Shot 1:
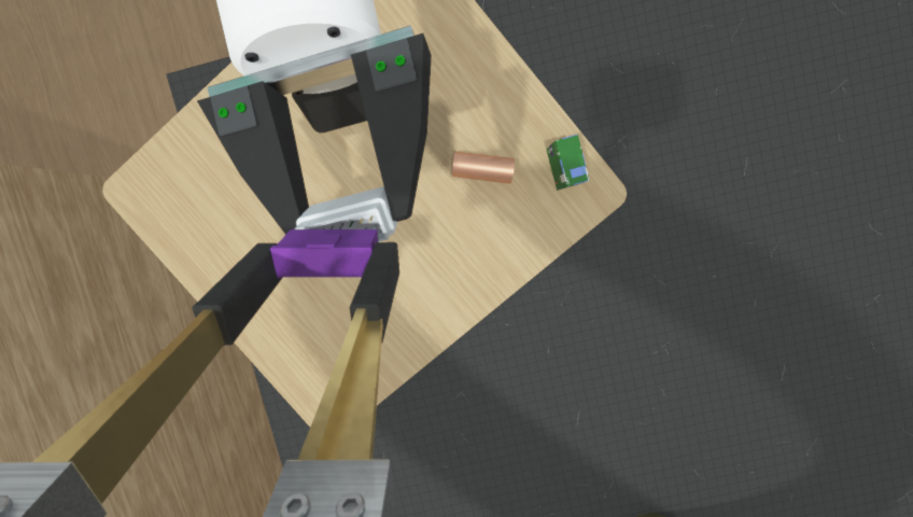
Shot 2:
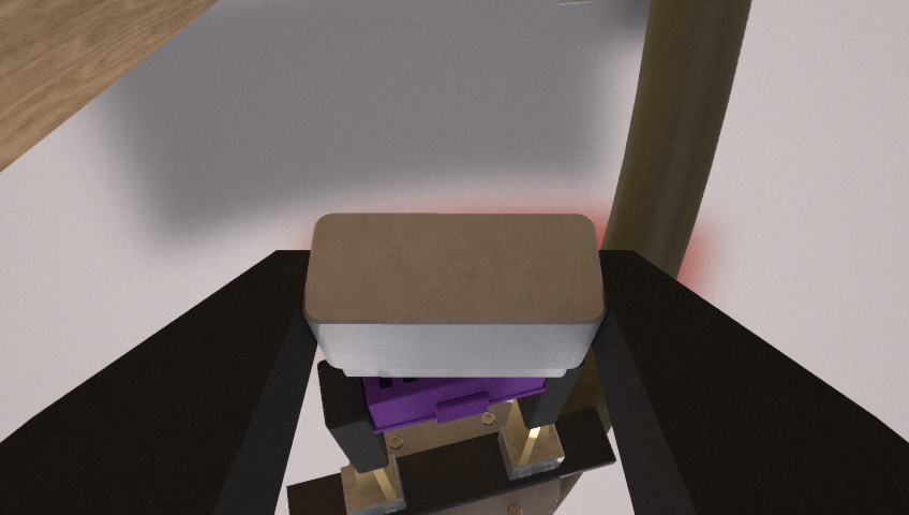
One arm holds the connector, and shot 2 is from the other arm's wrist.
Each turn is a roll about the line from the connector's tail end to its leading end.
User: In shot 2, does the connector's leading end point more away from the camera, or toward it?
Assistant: toward
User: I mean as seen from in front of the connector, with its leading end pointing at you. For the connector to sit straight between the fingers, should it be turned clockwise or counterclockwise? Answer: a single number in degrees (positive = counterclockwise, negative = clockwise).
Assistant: 0
